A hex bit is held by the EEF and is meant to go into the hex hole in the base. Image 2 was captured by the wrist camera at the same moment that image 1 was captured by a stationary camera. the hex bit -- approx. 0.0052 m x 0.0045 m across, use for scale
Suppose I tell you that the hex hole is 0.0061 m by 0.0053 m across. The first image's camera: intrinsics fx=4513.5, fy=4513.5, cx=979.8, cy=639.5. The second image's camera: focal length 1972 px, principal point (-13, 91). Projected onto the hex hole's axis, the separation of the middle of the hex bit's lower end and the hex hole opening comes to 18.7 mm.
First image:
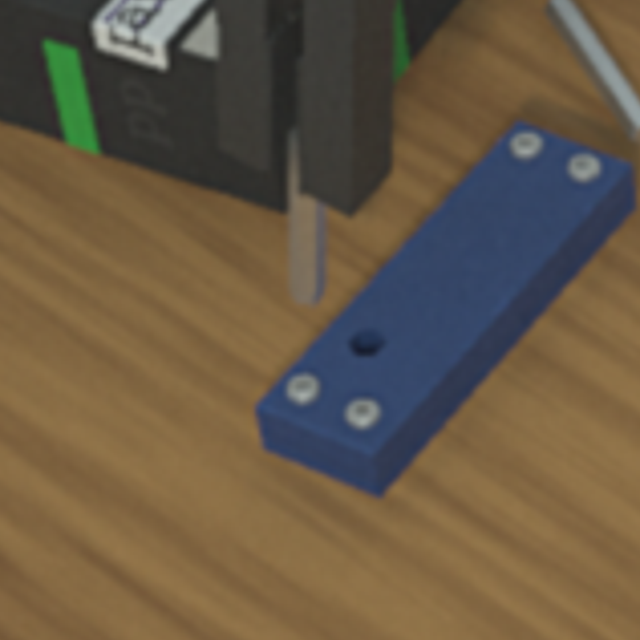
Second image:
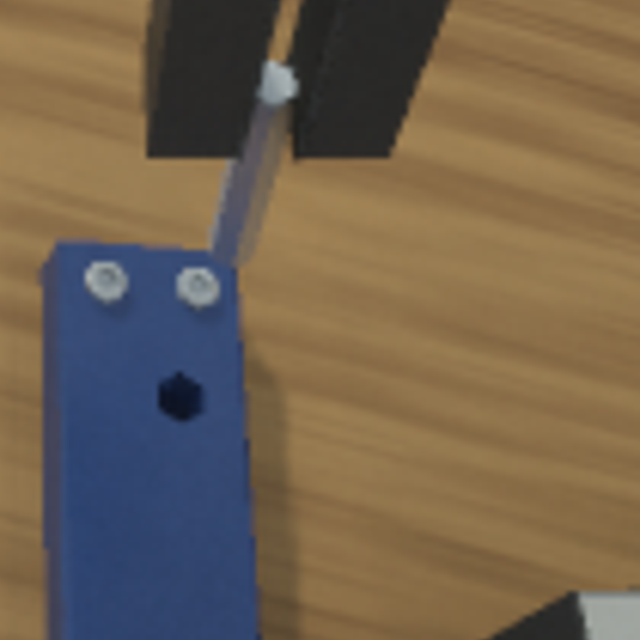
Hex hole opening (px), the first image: (367, 343)
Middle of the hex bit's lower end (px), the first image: (307, 294)
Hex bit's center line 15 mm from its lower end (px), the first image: (307, 228)
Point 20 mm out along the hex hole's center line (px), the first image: (350, 247)
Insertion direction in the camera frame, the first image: [0.02, 0.66, 0.75]
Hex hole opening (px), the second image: (180, 398)
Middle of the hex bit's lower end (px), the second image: (230, 249)
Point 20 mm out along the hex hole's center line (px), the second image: (230, 334)
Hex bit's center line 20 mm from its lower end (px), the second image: (252, 163)
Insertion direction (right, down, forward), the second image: [-0.17, 0.46, 0.87]
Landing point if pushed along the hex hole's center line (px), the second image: (184, 313)
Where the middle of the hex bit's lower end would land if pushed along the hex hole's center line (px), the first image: (323, 383)

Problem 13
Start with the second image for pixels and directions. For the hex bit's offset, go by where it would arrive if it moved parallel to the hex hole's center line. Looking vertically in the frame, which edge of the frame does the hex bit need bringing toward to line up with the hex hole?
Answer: The bottom edge

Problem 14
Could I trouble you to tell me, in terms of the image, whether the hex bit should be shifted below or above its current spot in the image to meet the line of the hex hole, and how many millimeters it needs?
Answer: Below, 10.2 mm

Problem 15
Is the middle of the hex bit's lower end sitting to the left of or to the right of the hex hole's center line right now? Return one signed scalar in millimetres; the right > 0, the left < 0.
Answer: 1.0

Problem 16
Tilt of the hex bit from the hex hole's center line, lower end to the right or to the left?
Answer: Right

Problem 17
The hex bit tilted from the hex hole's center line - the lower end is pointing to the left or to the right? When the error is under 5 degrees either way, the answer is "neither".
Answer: Right

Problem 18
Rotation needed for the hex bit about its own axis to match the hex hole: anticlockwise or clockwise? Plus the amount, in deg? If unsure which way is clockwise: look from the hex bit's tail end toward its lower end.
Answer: Can't tell exactly from this view: somewhere between 4 degrees clockwise and 28 degrees anticlockwise. A closer look or another angle would help.
